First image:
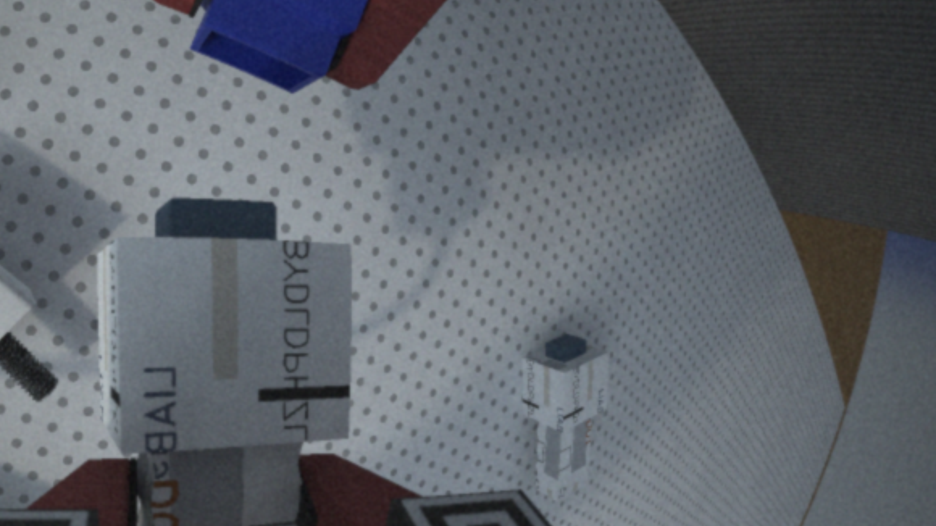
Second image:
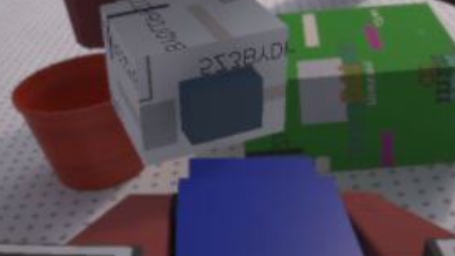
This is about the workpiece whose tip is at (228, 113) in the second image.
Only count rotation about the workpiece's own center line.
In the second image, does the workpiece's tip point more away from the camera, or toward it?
toward
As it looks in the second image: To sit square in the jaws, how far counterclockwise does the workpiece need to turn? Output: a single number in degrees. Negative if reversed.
-10
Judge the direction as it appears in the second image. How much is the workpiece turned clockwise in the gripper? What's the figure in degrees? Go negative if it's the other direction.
-10
